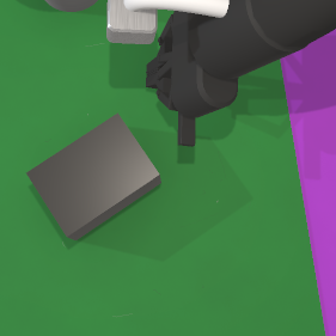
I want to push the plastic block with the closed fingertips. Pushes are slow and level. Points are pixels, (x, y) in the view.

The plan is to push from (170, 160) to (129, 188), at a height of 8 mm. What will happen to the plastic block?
It slides, and turns clockwise by about 25° (seen from above).
